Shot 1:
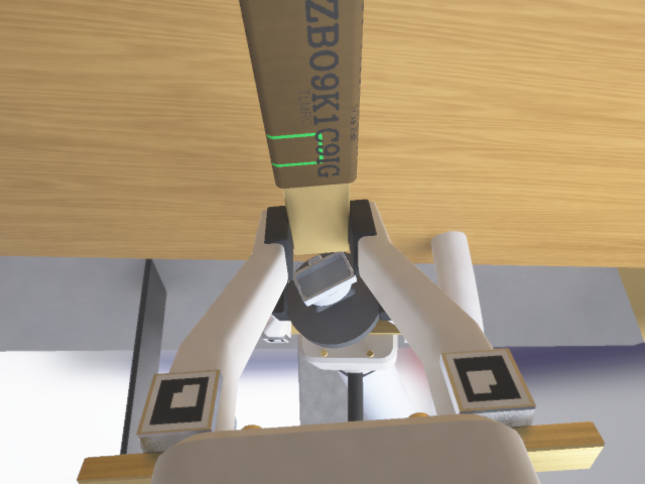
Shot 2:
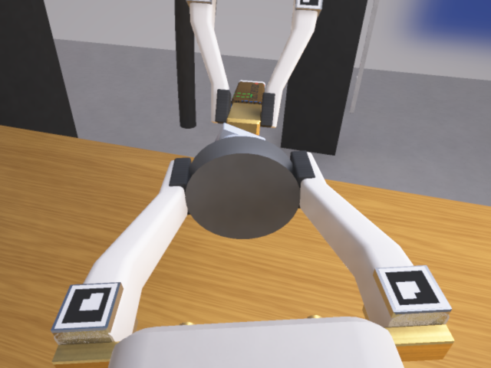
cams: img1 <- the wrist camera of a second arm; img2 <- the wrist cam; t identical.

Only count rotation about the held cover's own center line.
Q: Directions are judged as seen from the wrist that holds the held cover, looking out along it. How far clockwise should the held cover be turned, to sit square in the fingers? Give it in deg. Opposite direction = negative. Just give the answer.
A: -27.0

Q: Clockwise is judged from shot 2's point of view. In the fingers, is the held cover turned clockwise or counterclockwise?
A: clockwise

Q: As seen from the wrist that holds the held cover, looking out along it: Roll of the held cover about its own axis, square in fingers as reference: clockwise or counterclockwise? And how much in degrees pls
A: clockwise, 27.0°

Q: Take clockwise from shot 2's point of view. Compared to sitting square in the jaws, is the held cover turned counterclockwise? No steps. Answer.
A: no
